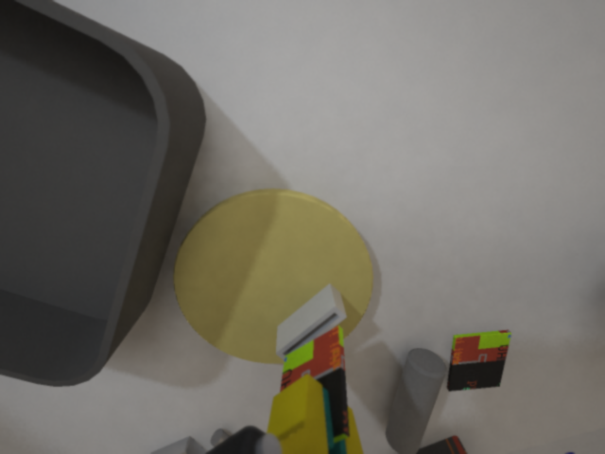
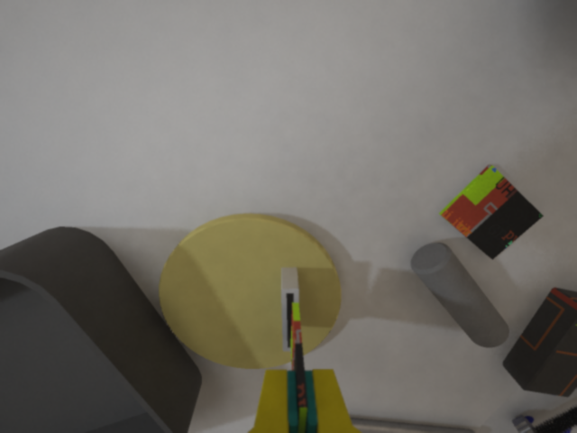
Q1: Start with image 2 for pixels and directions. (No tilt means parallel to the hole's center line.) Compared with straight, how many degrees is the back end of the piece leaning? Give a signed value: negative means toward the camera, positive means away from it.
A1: +9°

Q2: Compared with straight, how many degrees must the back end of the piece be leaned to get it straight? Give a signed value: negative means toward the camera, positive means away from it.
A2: -9°

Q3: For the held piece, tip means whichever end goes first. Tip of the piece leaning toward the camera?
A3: Yes

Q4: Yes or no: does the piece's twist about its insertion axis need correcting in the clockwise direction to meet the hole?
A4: No

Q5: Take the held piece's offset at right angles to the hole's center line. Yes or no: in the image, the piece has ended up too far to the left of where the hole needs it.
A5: No

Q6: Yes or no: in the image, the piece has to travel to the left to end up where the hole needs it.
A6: Yes

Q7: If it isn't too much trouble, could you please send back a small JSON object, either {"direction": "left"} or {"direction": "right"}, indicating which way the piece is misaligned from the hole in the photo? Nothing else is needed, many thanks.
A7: {"direction": "right"}
